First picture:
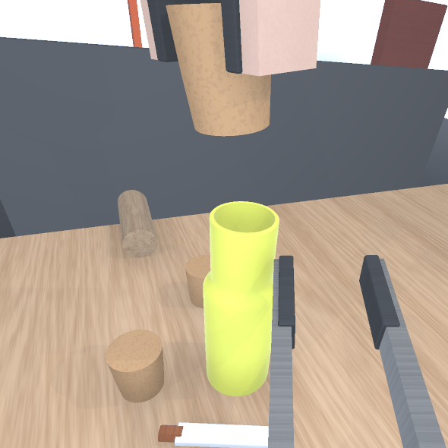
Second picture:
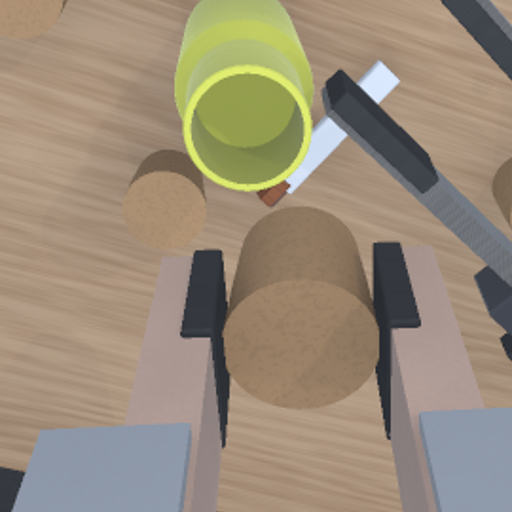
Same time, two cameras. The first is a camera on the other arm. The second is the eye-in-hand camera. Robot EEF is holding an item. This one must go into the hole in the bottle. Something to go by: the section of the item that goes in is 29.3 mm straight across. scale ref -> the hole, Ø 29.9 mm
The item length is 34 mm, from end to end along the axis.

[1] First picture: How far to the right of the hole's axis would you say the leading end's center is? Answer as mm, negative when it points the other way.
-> -6.4
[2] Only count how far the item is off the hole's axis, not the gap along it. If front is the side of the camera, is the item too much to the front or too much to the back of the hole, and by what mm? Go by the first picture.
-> Too much to the front, 18.4 mm.
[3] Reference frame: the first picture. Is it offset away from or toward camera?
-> Toward
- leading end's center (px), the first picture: (232, 124)
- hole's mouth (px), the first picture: (244, 216)
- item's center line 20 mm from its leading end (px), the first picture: (225, 59)
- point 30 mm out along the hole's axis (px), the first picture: (247, 155)
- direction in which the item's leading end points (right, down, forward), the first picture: [0.03, 0.79, 0.61]
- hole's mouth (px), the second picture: (247, 130)
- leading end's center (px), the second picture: (299, 259)
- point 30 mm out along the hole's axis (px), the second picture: (251, 165)
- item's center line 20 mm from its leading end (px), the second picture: (300, 307)
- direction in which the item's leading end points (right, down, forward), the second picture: [-0.03, -0.54, 0.84]
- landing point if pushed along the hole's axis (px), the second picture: (286, 189)
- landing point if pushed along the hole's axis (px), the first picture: (230, 236)
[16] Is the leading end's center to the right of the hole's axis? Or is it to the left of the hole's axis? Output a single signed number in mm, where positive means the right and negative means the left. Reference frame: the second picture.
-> 8.1
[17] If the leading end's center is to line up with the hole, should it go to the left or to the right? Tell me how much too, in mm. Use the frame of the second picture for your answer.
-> 8.1 mm left
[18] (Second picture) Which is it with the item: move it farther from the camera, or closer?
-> Move it closer to the camera, 17.7 mm.
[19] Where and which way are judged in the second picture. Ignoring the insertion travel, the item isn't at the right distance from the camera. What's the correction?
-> Bring it closer to the camera.
